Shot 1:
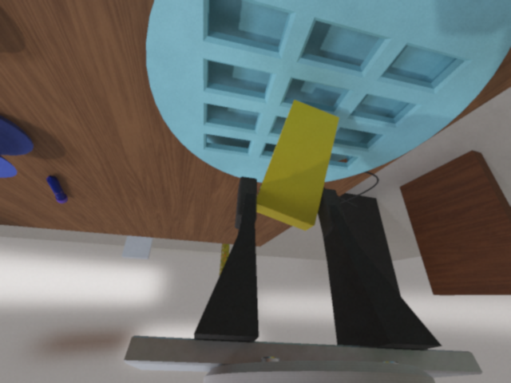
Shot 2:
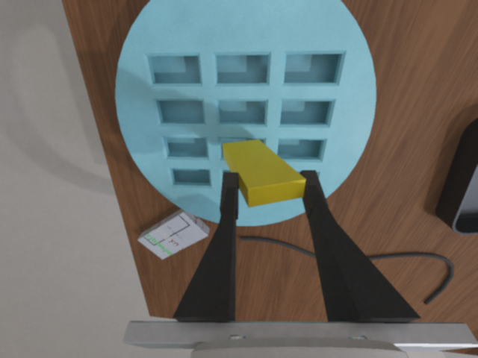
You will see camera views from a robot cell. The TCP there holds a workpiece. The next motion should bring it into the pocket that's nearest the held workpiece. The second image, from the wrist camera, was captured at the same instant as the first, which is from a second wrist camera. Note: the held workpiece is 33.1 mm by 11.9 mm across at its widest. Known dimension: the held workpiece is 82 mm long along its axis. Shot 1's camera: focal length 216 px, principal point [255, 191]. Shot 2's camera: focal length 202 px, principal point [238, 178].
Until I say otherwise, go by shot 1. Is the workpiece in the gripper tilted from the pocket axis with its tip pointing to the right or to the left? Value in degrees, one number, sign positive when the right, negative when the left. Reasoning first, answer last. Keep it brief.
Tip at [313, 114]
50 mm back along its center line: [296, 170]
If it were straight, that would be at [321, 175]
The difference has a component of 24.4 px to the left
At about 1.71 px/mm, that's 24.4 / 1.71 = 14.3 mm
Its tail end leans asin(14.3 / 50) = 17° that way, so its tip points to the right
So: 17
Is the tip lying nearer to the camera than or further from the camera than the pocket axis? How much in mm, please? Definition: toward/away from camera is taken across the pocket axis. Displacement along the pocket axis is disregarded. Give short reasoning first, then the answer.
Shot 1: tip at [313, 114], pocket at [315, 98]
Shot 2: tip at [240, 147], pocket at [241, 149]
Let g be the gap along the axis, d the offset away from shot 1's camera, and s the offset to the right in shot 1
s ≈ -2.8 mm
In shot 1 it looks 9.9 mm out along the axis: 0.67 g + 0.74 d + 0.01 s = 9.9
In shot 2 it looks -1.4 mm out along the axis: 0.37 g - 0.71 d + 0.6 s = -1.4
Solving: g = 9.7 mm, d = 4.7 mm
So: 4.7 mm further
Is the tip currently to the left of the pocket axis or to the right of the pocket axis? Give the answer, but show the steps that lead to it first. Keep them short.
Tip at [313, 114], pocket at [315, 98]
Gap along the axis ≈ 9.5 mm
Pushed straight in, it lands at [312, 104]
Its miss has a component of 4.1 px to the left
Scale that way ≈ 1.48 px/mm
Offset = 4.1 / 1.48 = 2.8 mm
So: left
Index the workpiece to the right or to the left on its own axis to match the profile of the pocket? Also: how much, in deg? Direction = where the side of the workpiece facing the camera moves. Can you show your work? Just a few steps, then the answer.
Across its tip, its midline runs from [292, 105] to [334, 122]
Matched to the pocket, that would run from [292, 105] to [334, 123]
So it's rolled about 2° to the left
So: 2° right
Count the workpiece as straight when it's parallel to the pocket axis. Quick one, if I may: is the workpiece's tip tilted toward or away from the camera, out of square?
Away
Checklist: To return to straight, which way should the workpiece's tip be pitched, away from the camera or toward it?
The tip should be pitched 7° toward the camera.
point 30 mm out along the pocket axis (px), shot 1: [320, 131]
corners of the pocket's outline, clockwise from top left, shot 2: [219, 139], [263, 139], [262, 159], [220, 158]
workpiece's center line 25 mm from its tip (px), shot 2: [248, 157]
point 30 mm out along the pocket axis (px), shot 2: [239, 163]
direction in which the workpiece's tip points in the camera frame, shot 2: [-0.24, -0.44, 0.87]
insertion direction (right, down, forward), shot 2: [0.07, -0.50, 0.86]
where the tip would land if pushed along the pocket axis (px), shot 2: [241, 143]
